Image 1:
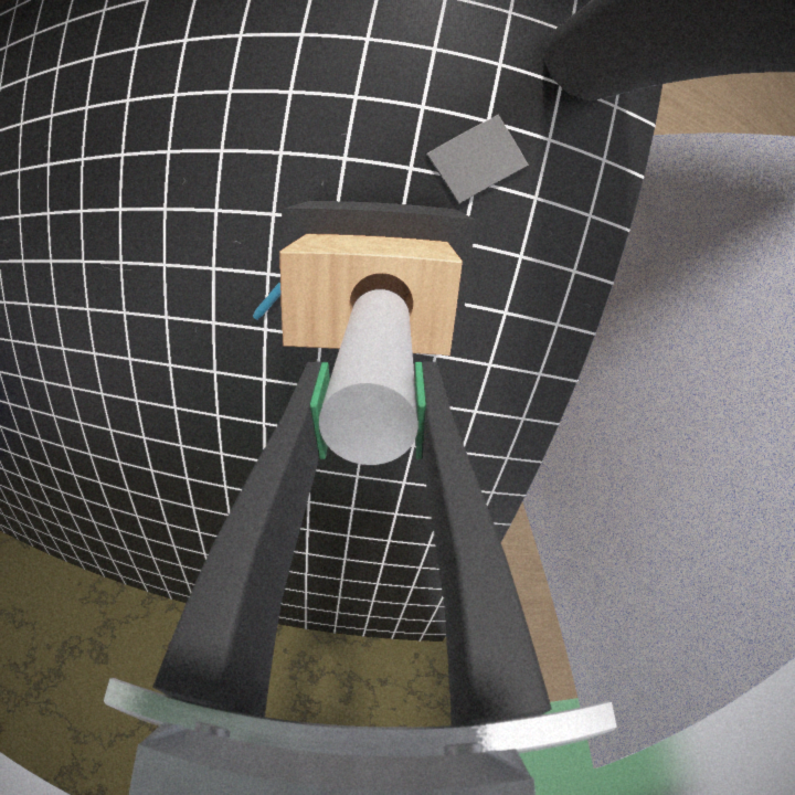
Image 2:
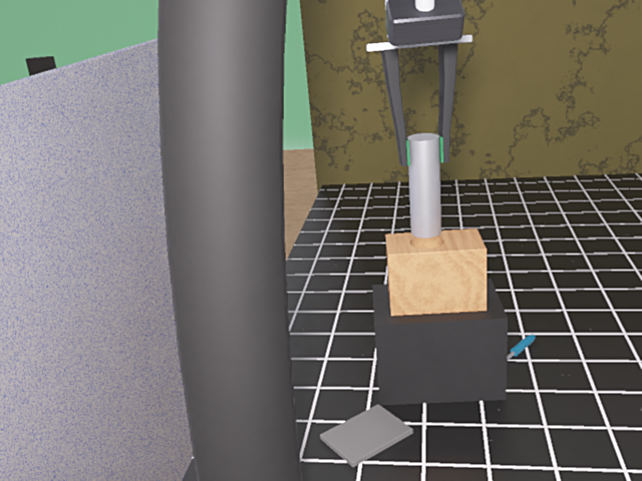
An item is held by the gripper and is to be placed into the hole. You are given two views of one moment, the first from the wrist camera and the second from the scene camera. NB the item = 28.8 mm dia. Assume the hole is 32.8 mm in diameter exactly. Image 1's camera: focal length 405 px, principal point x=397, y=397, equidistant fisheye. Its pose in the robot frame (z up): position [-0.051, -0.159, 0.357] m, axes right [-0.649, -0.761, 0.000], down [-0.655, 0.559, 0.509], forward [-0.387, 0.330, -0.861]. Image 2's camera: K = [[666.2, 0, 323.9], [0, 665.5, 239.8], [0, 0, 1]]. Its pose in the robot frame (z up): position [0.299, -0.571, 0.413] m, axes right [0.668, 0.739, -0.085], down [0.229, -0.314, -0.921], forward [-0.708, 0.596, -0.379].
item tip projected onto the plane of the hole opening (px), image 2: x=426, y=240
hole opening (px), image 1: x=381, y=303
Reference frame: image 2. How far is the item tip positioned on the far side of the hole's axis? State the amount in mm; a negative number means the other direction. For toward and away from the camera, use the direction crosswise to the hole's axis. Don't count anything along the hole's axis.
4.4
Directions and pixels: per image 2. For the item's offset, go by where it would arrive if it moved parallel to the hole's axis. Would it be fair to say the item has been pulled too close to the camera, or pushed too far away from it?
pushed
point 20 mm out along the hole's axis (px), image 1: x=379, y=316
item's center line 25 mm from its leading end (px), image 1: x=378, y=336
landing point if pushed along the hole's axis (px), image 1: x=380, y=312
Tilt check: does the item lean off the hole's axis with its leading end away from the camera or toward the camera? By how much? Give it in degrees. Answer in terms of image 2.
0 deg
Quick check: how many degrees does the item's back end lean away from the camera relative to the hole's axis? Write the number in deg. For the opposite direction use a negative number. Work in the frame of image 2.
0
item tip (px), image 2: x=426, y=232
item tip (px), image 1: x=380, y=317
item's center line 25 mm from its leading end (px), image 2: x=425, y=208
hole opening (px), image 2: x=426, y=241
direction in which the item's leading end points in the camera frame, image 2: [0.09, 0.92, 0.38]
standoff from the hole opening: 8.4 mm
